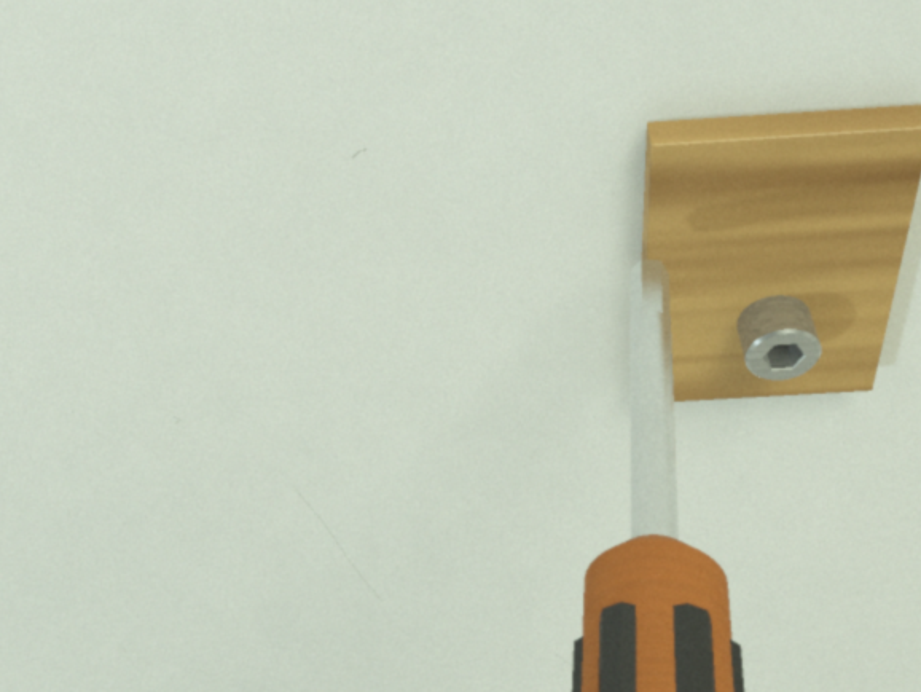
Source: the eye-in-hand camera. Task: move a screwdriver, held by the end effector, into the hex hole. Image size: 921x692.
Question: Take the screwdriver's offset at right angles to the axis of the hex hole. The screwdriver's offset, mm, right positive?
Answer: -14.2 mm
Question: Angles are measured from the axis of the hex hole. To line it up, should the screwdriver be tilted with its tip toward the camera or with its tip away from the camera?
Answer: Tilt it 6° with its tip toward the camera.
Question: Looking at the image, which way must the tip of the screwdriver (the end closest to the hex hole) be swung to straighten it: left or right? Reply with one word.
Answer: left
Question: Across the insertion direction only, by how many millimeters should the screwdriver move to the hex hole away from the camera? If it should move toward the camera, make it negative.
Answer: +23.6 mm
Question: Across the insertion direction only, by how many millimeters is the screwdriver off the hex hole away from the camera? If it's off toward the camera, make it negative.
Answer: -23.6 mm
